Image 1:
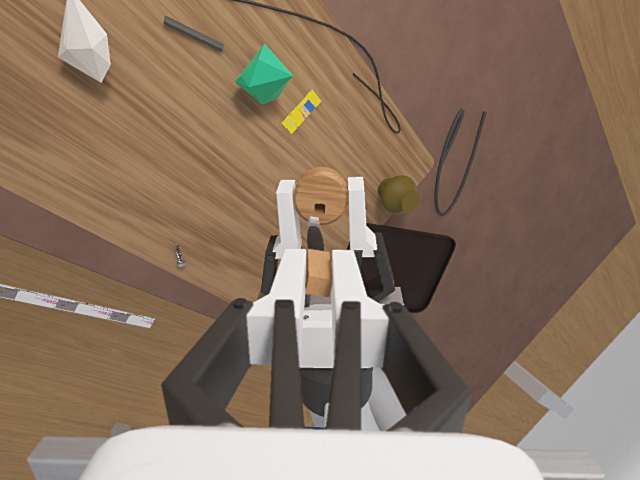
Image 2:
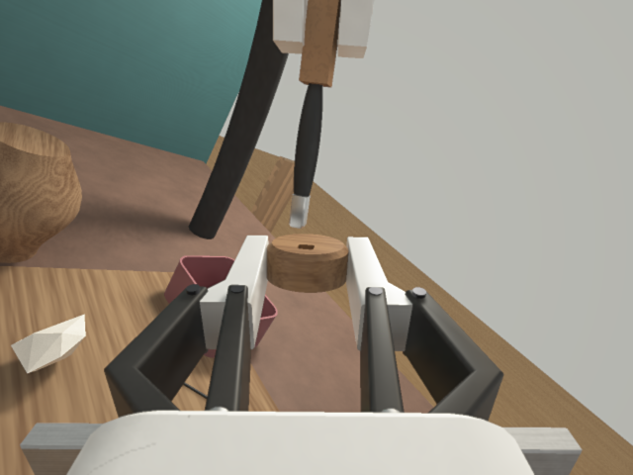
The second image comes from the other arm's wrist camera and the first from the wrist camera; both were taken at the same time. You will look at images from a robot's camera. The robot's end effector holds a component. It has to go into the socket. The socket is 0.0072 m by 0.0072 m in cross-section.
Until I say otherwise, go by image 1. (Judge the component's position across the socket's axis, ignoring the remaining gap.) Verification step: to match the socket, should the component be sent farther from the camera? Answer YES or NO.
NO
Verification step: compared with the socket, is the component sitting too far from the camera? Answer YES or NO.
YES
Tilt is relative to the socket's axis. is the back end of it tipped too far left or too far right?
right
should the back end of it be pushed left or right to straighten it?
left
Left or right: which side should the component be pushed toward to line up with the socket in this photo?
right
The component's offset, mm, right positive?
-2.9 mm
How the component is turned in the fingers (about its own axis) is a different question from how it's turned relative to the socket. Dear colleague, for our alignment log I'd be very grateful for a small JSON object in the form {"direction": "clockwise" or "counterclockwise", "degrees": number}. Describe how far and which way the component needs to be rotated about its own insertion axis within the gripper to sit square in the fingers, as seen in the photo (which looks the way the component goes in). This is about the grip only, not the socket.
{"direction": "counterclockwise", "degrees": 9}
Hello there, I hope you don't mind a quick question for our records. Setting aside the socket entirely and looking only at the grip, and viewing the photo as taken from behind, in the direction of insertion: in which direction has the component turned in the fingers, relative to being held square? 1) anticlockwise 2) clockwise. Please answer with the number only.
2
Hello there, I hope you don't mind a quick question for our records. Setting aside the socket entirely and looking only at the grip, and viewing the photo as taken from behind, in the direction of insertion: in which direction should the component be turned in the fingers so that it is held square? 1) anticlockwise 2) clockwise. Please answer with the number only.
1
